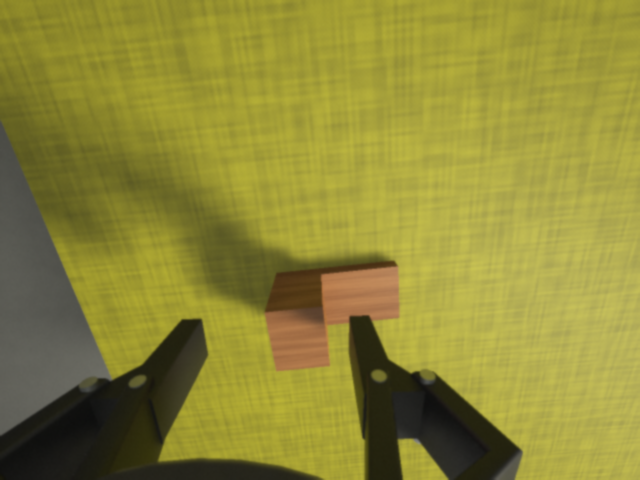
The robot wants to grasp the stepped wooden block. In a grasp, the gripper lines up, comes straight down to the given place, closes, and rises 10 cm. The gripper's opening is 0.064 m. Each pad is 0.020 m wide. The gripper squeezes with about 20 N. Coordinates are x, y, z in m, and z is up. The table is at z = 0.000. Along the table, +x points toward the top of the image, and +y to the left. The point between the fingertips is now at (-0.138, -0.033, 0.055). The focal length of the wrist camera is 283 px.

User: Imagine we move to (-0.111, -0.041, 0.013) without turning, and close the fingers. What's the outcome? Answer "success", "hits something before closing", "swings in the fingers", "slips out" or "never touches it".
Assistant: never touches it
